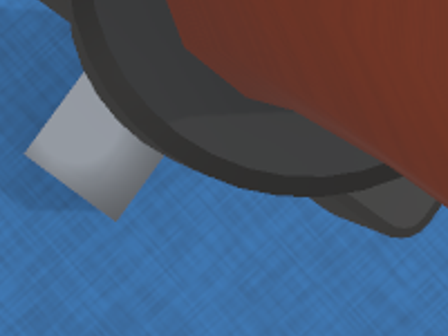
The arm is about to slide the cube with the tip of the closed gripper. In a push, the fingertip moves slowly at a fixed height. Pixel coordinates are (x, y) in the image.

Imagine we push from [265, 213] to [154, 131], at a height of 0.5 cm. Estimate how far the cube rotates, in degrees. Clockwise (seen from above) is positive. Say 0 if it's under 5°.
-17
